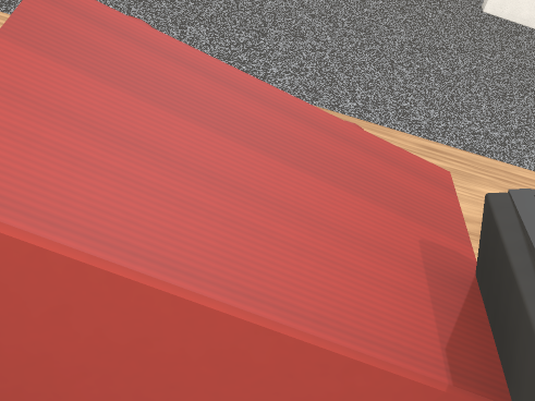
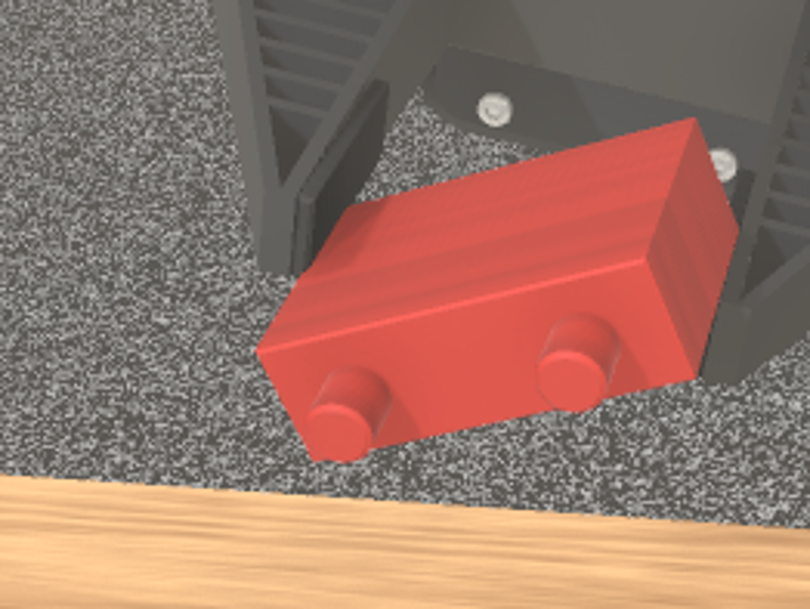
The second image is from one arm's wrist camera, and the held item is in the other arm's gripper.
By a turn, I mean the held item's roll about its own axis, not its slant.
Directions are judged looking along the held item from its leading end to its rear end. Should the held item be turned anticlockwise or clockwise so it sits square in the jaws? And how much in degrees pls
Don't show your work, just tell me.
Clockwise, 30 degrees
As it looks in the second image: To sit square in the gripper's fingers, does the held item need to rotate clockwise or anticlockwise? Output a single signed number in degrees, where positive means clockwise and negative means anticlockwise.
+30
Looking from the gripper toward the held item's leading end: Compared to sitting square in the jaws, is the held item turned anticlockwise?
No
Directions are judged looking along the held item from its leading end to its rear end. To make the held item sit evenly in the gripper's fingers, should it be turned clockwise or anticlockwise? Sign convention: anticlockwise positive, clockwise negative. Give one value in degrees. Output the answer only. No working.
-30
